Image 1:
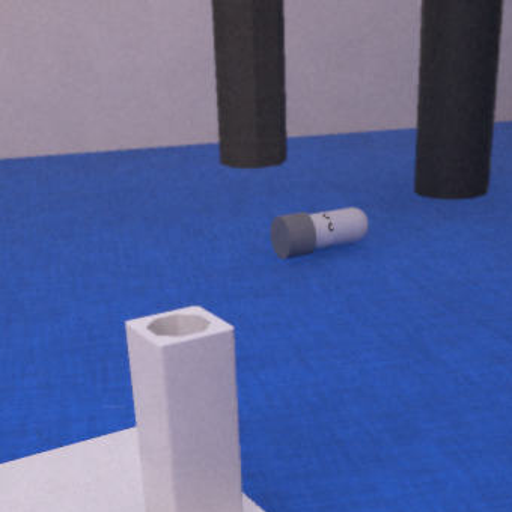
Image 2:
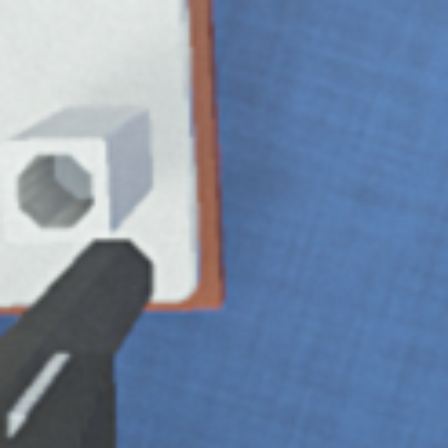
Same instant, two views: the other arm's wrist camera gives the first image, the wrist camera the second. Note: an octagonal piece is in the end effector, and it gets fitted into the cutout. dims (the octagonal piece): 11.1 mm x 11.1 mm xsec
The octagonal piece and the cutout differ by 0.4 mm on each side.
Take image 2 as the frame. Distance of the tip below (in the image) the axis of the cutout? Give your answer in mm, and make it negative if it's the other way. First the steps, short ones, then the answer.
Tip at (113, 277), cutout at (55, 191)
Gap along the axis ≈ 29.8 mm
Pushed straight in, it lands at (147, 233)
Its miss has a component of 42.6 px down in the image
Scale that way ≈ 6.33 px/mm
Offset = 42.6 / 6.33 = 6.7 mm
So: 6.7

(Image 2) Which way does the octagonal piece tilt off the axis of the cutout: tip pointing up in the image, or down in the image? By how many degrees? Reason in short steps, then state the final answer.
Tip at (113, 277)
50 mm back along its center line: (27, 387)
If it were straight, that would be at (27, 387)
The difference has a component of 0.0 px down in the image
At about 9.33 px/mm, that's 0.0 / 9.33 = 0.0 mm
Its tail end leans asin(0.0 / 50) = 0° that way
So: 0°

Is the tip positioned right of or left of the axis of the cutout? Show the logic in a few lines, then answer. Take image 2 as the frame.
Tip at (113, 277), cutout at (55, 191)
Gap along the axis ≈ 29.8 mm
Pushed straight in, it lands at (147, 233)
Its miss has a component of 91.0 px right
Scale that way ≈ 6.49 px/mm
Offset = 91.0 / 6.49 = 14.0 mm
So: right
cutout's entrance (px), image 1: (178, 325)
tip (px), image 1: (253, 161)
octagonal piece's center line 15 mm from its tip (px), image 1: (250, 71)
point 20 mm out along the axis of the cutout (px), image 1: (170, 221)
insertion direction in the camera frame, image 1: [0.04, 0.88, 0.47]
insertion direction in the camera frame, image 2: [0.00, -0.15, 0.99]
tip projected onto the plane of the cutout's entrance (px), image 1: (259, 320)
